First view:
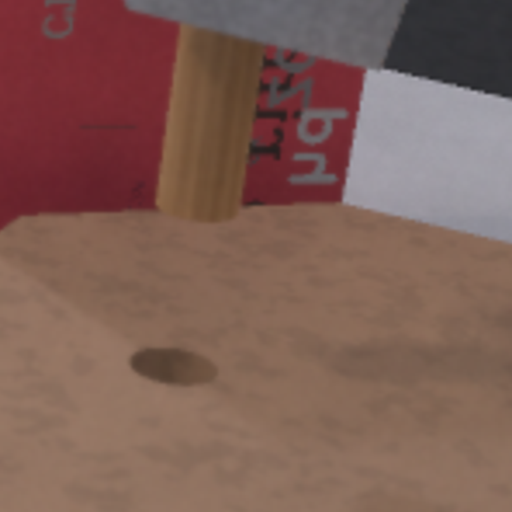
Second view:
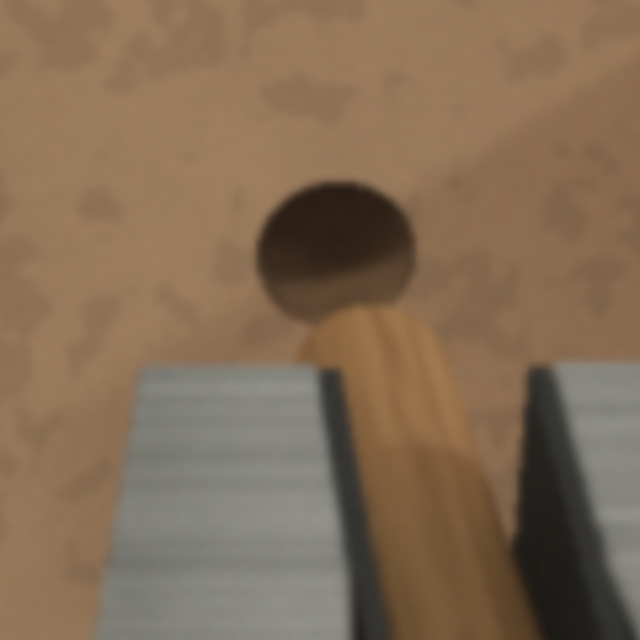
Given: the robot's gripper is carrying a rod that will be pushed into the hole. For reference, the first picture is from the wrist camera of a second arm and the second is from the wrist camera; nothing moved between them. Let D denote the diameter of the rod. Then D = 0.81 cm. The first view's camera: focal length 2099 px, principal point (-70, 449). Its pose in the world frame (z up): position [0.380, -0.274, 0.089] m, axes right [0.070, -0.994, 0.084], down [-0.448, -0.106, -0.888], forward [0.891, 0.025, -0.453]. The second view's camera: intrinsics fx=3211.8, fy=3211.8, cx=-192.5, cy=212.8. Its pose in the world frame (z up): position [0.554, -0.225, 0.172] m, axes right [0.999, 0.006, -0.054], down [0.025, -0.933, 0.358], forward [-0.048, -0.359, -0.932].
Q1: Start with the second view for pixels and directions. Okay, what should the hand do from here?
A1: It's lined up and straight, so guide it straight in.
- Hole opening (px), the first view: (173, 366)
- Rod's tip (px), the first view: (197, 207)
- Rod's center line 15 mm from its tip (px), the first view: (219, 57)
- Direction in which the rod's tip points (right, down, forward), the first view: [-0.08, 0.89, 0.45]
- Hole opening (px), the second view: (335, 255)
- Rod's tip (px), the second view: (370, 377)
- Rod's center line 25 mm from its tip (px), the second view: (432, 606)
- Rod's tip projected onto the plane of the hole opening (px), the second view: (337, 255)
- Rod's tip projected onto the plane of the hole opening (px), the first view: (173, 366)
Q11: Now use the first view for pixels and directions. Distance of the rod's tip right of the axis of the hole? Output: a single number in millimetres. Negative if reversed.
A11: 0
